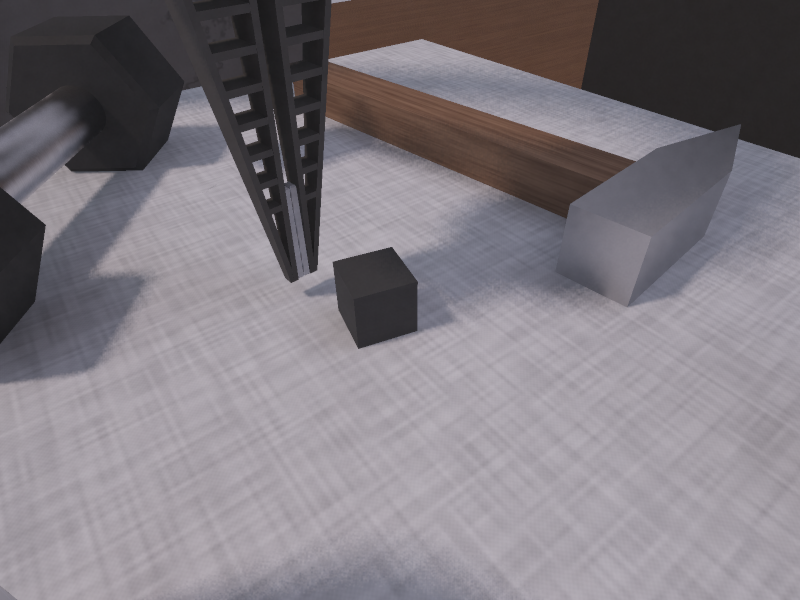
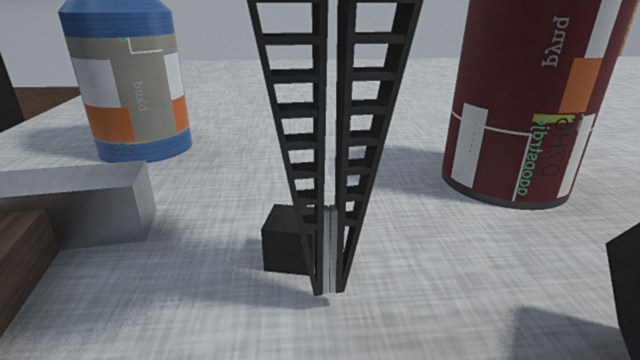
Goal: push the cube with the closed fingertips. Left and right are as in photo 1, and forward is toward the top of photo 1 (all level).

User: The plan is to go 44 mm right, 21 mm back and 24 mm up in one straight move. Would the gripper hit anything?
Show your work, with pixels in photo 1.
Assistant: Path of the gripper's tip: (301, 274) to (428, 251)
Height above the table: 8 mm to 32 mm
After 19 mm, a finger hits the cube at (333, 262).
Answer: Yes.
